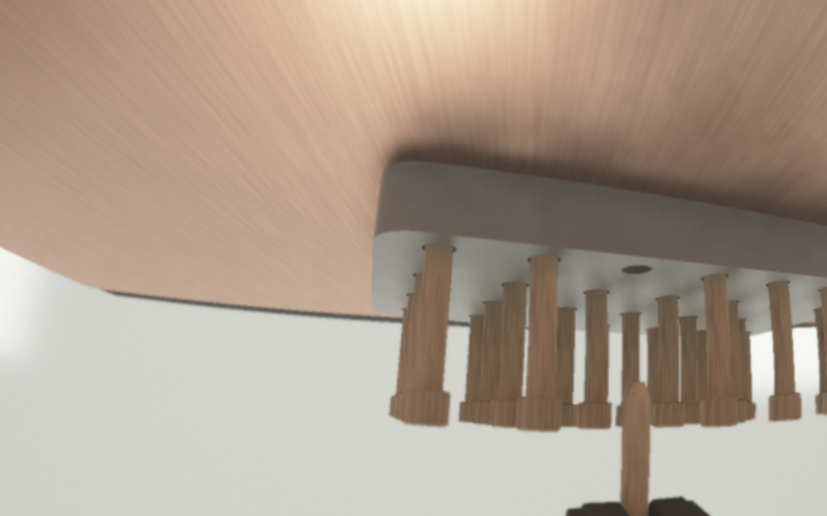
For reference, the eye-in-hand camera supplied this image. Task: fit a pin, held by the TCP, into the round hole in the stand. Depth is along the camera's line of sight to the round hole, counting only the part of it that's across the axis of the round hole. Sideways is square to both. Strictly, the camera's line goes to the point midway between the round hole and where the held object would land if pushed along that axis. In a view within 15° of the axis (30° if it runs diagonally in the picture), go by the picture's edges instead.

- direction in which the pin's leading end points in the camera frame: [0.01, -0.97, 0.26]
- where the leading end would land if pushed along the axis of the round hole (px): [633, 259]
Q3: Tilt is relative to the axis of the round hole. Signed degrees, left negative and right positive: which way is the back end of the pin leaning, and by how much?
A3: +2°
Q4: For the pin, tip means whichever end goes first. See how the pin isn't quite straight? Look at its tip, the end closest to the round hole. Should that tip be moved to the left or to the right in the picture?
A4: Right
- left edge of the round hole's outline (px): [621, 270]
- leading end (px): [635, 382]
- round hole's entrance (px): [636, 269]
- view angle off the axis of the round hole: 74 degrees
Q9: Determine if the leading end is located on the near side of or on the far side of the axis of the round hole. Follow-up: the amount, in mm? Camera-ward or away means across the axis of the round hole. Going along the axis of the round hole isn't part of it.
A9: 8.6 mm to the near side
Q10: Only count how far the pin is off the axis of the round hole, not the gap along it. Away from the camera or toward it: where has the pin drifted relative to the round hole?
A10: Toward it
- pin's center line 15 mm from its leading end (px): [635, 451]
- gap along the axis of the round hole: 27.4 mm
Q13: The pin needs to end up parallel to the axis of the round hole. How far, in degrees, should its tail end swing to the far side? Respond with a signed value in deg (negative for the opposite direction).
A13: -7
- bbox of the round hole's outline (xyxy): [621, 265, 652, 274]
